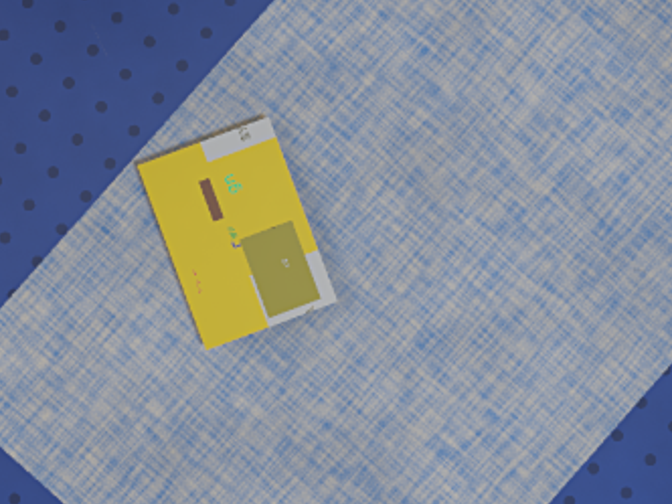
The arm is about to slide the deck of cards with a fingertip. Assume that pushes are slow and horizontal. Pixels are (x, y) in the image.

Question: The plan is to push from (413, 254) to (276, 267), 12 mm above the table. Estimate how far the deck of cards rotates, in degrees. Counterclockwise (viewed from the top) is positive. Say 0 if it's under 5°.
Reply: -30
